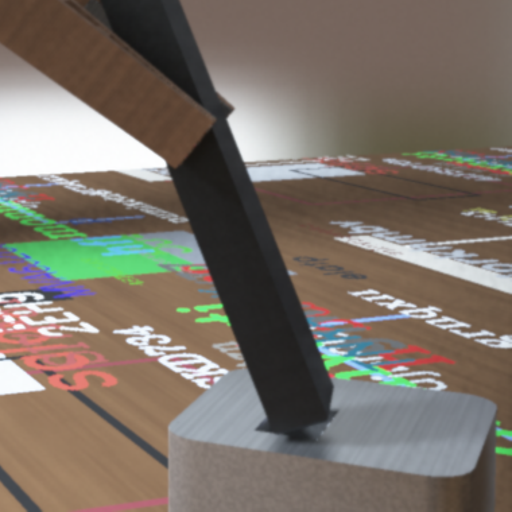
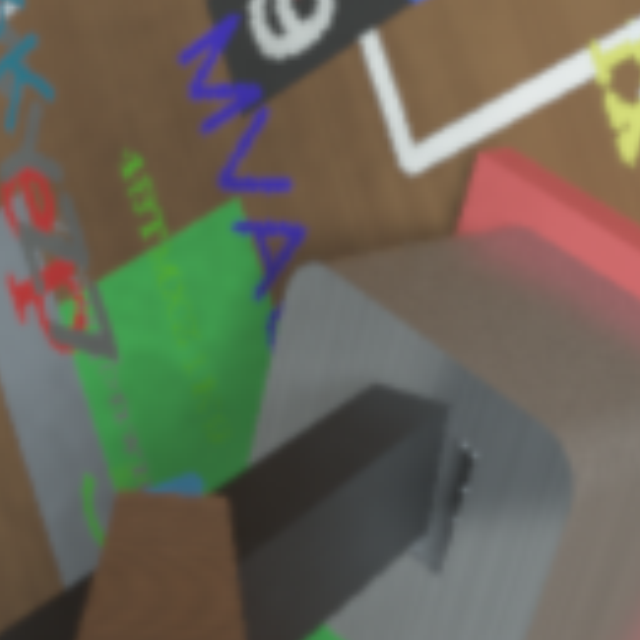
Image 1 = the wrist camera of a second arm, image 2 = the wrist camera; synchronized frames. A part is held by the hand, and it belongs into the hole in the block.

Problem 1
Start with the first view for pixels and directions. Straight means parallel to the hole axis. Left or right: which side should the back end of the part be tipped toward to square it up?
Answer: Right

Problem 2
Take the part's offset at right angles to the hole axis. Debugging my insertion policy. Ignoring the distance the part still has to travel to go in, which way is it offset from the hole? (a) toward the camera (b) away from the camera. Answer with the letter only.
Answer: a

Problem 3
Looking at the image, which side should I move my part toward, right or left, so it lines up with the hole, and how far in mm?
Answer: Left, 1 mm

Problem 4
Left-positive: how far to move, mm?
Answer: 1 mm
